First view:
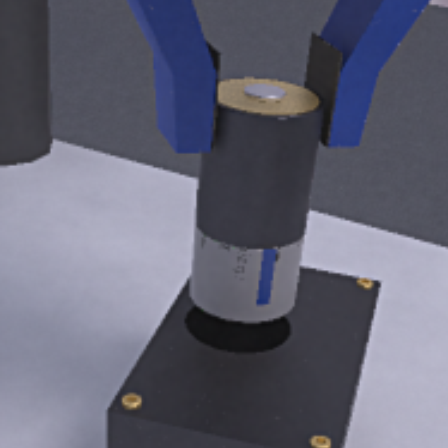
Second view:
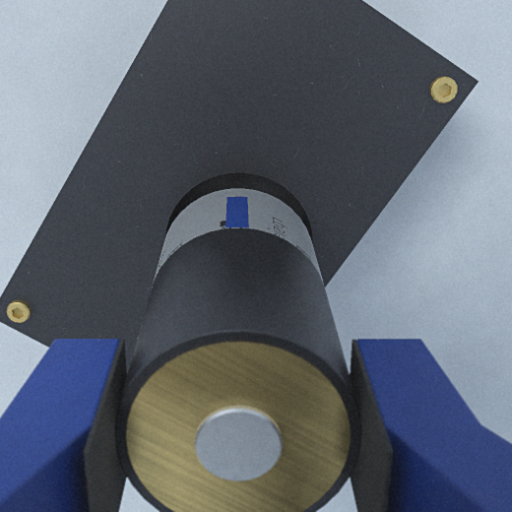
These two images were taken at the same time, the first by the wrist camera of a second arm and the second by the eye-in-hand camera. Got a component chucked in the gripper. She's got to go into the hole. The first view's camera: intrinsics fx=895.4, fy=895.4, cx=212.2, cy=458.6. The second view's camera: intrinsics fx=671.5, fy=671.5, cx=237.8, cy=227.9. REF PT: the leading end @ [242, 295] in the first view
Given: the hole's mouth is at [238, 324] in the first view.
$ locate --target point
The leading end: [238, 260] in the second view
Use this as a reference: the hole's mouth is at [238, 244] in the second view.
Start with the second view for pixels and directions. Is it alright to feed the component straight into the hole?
Yes. It's lined up and straight, so push it straight in.
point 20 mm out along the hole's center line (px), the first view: [244, 267]
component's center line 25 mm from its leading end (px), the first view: [250, 220]
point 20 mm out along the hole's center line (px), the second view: [239, 280]
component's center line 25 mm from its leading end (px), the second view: [238, 313]
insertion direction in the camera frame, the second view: [0.00, -0.35, 0.94]
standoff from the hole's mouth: 10 mm
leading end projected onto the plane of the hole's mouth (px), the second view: [238, 242]
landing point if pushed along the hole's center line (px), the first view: [239, 324]
